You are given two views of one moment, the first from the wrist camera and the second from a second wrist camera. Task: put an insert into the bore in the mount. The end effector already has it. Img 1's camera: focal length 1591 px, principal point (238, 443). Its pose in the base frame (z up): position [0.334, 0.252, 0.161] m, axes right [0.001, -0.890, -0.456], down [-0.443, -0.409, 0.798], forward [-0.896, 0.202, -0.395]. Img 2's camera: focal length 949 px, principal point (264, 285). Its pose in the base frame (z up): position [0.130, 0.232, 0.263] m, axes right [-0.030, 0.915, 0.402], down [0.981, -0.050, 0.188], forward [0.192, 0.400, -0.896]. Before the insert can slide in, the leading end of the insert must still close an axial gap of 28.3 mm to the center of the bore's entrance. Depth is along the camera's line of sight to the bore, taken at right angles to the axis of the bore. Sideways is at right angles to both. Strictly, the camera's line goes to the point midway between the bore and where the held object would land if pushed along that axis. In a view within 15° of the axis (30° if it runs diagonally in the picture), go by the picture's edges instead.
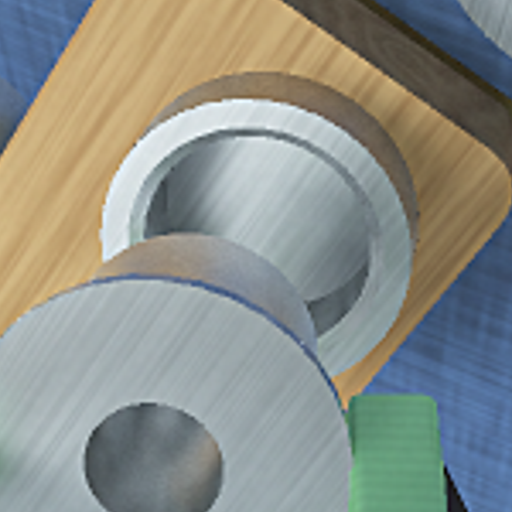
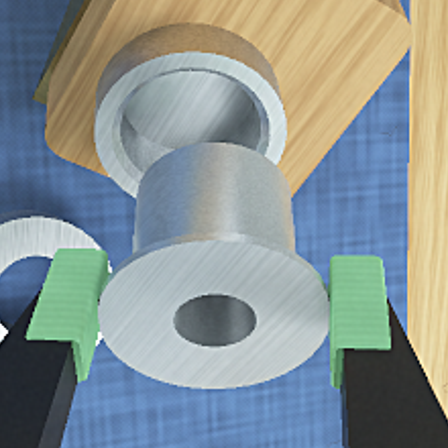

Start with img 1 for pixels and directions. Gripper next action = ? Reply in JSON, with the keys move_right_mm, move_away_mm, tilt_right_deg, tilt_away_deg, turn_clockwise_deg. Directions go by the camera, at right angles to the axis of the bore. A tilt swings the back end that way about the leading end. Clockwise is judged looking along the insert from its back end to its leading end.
{"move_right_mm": 2.2, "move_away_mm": -3.8, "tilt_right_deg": -2, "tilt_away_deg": 6, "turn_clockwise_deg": 0}
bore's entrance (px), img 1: (254, 252)
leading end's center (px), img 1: (192, 354)
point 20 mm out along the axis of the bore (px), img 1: (229, 311)
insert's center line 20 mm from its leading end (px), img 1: (170, 418)
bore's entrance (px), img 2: (191, 137)
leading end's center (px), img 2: (214, 201)
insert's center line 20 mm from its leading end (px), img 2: (214, 270)
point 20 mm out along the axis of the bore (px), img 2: (196, 189)
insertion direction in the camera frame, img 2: [-0.11, -0.69, 0.71]
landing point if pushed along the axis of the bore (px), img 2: (205, 126)
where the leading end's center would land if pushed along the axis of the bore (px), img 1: (230, 268)
